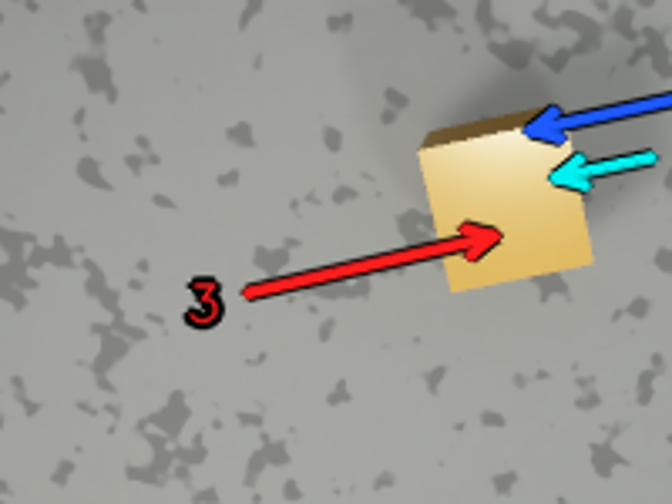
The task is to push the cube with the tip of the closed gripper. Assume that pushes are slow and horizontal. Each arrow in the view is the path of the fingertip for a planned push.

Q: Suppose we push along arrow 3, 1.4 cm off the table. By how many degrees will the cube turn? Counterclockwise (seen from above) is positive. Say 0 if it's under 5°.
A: 32
